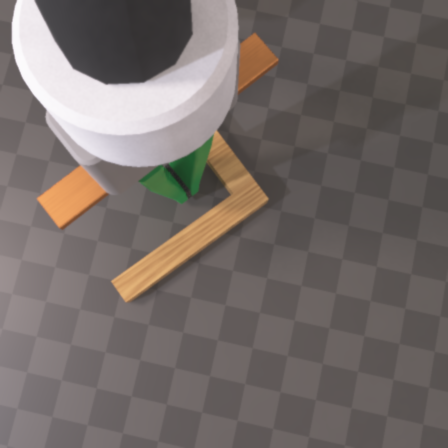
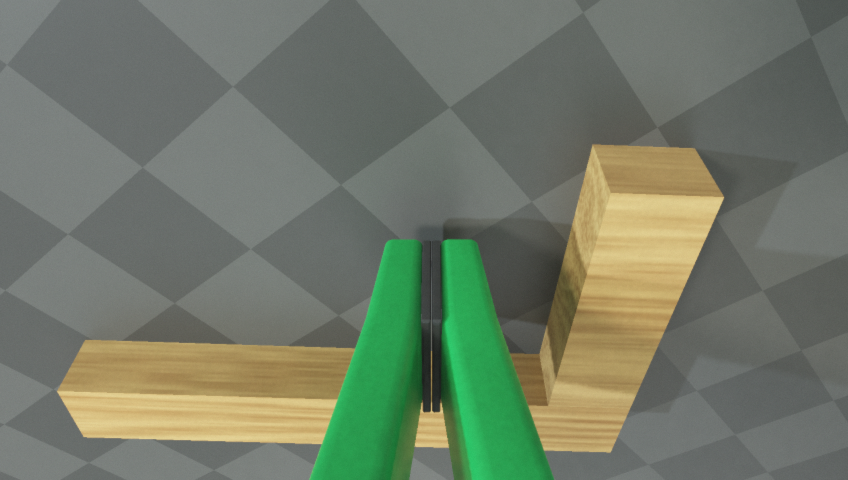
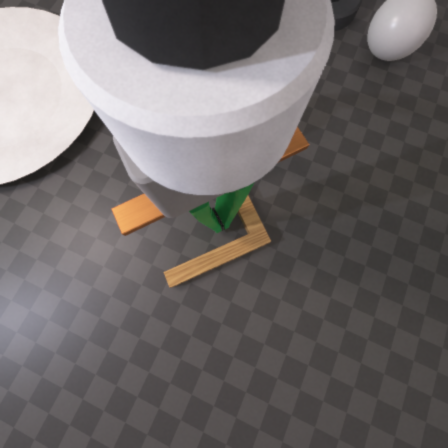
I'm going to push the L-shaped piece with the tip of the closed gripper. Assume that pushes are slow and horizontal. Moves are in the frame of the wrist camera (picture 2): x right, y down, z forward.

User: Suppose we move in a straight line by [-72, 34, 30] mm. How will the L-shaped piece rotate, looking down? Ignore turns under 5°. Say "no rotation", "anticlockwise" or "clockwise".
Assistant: anticlockwise

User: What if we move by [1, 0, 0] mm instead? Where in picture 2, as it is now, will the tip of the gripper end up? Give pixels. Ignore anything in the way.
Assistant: [439, 288]
